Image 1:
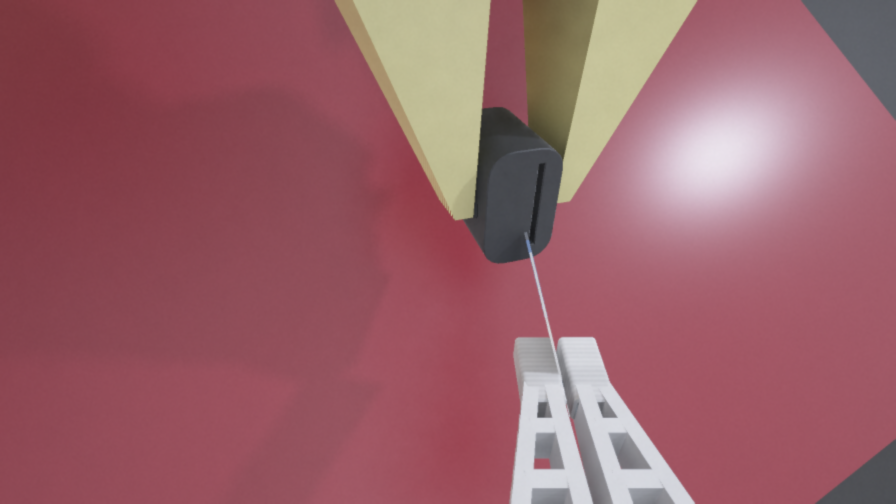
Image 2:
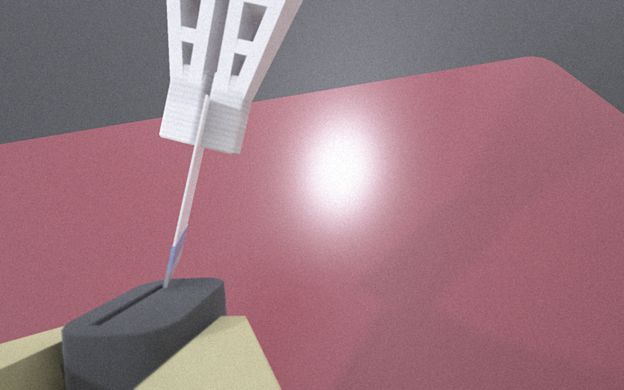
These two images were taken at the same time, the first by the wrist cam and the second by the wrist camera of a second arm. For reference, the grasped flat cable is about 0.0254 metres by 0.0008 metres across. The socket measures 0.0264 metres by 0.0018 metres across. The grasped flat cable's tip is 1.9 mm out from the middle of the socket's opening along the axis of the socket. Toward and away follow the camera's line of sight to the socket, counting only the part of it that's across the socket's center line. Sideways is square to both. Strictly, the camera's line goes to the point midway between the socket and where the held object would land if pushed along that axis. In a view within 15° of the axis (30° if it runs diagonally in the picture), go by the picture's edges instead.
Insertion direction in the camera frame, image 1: [-0.29, -0.59, 0.75]
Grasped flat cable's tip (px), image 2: (173, 270)

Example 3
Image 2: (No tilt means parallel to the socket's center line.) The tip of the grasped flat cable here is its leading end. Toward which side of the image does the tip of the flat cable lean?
Left

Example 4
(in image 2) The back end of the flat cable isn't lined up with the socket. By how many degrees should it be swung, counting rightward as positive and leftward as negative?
-14.7°
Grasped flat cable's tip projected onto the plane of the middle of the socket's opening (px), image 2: (173, 277)

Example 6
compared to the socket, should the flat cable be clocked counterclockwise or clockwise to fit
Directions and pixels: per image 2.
clockwise

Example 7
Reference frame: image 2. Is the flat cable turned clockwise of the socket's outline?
No.

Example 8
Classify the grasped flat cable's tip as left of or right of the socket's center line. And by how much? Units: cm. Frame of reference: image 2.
Right, 0.87 cm

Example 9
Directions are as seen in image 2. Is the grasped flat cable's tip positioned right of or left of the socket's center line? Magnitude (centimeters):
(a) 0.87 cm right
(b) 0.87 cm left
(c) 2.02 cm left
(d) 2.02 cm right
a
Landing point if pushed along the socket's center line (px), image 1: (530, 261)

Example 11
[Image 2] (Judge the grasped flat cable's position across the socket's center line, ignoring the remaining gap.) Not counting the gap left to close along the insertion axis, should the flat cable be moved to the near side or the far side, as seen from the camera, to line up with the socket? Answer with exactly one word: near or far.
near

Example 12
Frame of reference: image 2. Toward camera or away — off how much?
18.0 mm away from the camera.
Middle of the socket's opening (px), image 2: (135, 301)
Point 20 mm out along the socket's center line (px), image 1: (571, 246)
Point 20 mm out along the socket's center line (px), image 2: (127, 207)

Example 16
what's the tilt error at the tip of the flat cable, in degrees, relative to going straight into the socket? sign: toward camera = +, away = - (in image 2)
-8.9°

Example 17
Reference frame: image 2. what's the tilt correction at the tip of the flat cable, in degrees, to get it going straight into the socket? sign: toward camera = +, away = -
+8.9°
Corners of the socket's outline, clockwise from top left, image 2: (90, 324), (160, 284), (167, 284), (99, 324)
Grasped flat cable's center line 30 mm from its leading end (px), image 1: (550, 337)
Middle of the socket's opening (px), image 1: (536, 206)
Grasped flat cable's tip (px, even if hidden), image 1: (533, 265)

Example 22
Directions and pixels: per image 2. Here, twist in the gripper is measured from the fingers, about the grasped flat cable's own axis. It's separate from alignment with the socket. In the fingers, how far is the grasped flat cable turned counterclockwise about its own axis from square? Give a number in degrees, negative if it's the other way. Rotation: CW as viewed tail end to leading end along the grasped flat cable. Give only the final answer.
17.0
